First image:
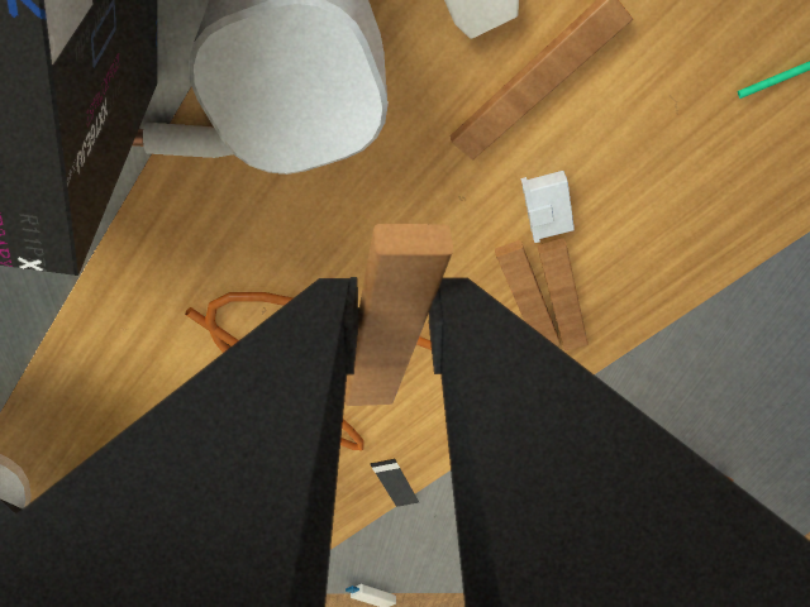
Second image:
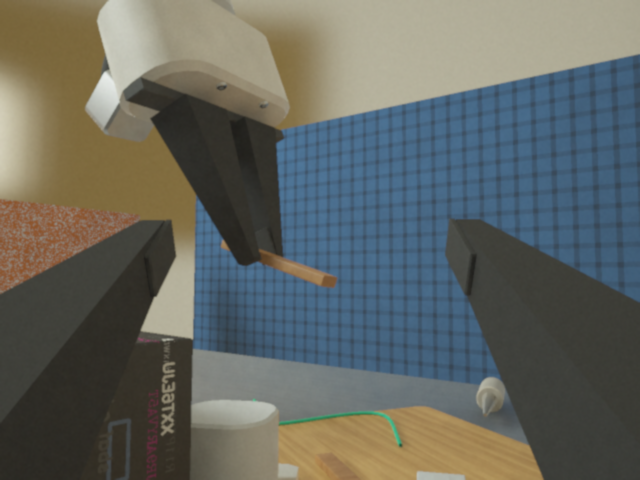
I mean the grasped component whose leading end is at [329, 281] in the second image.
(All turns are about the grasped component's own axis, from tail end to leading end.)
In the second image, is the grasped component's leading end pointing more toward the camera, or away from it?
toward
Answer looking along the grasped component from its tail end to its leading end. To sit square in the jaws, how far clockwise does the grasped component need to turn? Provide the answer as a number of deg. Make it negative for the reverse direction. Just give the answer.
+5
